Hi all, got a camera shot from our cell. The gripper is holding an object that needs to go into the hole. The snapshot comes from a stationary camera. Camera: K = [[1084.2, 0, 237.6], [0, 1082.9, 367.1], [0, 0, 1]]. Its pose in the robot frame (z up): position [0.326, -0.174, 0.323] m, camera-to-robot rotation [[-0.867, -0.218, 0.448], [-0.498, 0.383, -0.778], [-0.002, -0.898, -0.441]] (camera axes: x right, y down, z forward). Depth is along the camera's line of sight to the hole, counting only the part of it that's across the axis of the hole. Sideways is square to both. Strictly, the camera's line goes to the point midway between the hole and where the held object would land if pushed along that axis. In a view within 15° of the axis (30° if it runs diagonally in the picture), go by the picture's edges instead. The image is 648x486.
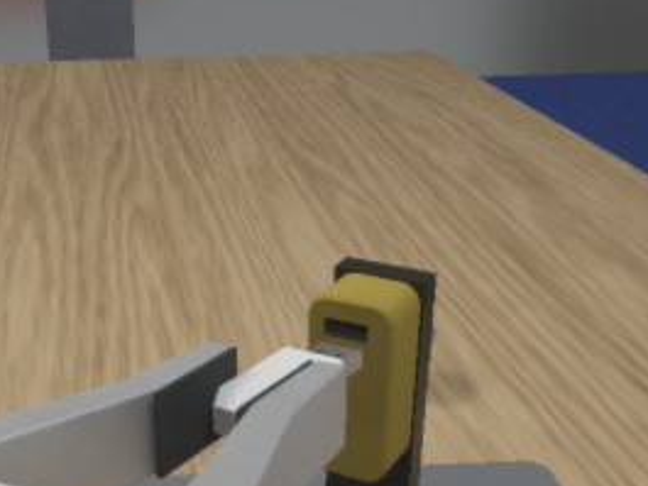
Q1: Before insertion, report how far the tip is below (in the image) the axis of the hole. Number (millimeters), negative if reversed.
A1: +4
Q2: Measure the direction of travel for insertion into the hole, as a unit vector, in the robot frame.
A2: [0.00, -1.00, 0.00]
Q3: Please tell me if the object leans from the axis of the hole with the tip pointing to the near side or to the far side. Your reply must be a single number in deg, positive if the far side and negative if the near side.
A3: -5
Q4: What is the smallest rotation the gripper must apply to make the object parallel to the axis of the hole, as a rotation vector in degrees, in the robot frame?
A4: [0, 0, 7]
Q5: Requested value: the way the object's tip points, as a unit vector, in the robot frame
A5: [-0.12, -0.99, 0.01]
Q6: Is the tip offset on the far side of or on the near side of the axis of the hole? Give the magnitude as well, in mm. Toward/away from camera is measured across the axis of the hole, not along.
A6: Near side, 3 mm
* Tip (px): (341, 354)
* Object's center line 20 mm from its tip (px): (296, 384)
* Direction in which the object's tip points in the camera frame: [0.60, -0.36, 0.71]
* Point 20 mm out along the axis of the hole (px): (311, 359)
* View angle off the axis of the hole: 33 degrees
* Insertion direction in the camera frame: [0.50, -0.38, 0.78]
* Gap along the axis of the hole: 14 mm
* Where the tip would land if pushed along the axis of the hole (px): (364, 334)
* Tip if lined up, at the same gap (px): (322, 349)
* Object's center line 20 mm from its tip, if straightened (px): (305, 386)
